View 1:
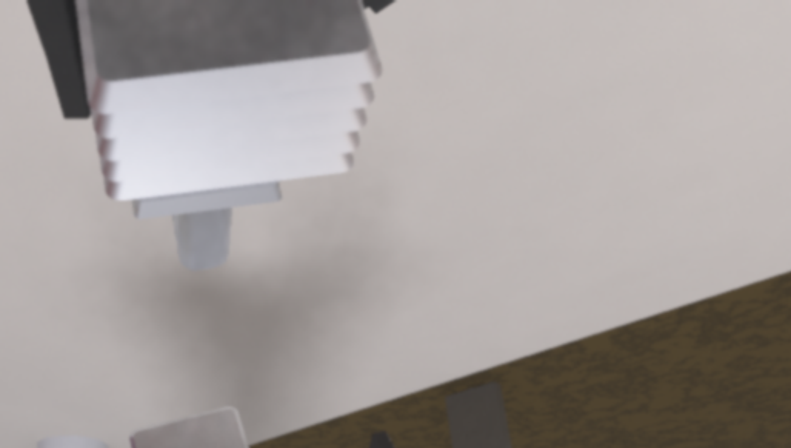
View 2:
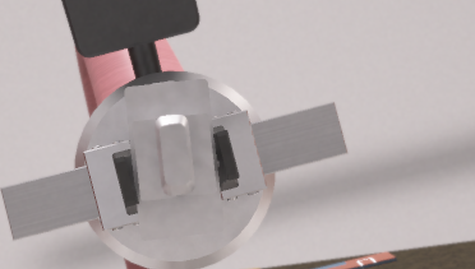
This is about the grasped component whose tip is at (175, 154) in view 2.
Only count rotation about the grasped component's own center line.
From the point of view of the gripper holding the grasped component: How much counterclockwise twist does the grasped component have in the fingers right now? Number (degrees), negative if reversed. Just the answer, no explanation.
8
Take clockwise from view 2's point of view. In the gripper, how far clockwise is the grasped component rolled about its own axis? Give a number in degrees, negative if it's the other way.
8
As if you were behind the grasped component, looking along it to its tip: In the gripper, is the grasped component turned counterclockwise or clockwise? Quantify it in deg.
Counterclockwise, 8 degrees
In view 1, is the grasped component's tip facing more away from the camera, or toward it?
Away
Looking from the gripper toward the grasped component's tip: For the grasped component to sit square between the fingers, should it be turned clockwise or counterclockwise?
Clockwise
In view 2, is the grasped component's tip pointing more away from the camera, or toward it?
Toward
